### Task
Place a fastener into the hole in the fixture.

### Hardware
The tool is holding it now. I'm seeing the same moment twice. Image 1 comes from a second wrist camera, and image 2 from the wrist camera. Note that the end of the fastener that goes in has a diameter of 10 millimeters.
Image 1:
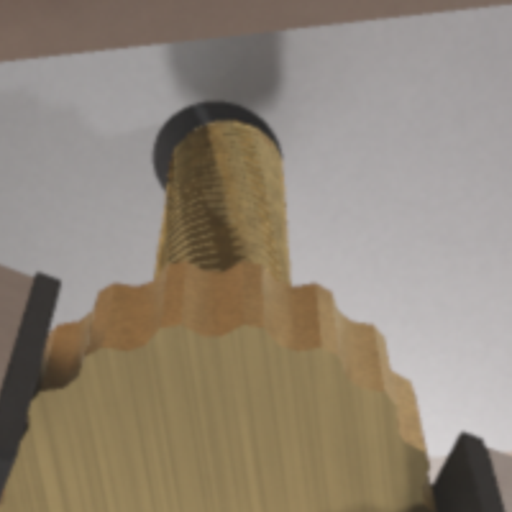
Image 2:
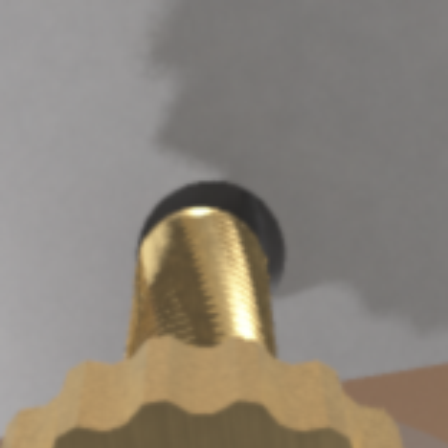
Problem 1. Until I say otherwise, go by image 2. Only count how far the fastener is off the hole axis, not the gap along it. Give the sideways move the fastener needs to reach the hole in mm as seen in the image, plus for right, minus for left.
+1.0 mm
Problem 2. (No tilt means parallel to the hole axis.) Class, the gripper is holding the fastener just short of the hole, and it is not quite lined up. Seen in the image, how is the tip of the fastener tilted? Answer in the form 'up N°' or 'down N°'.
up 9°
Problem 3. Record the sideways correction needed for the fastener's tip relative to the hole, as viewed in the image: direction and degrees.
Left, 4°
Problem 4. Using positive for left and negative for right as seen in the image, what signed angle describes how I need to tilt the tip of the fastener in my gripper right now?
4°
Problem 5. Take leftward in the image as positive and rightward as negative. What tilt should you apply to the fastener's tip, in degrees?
4°
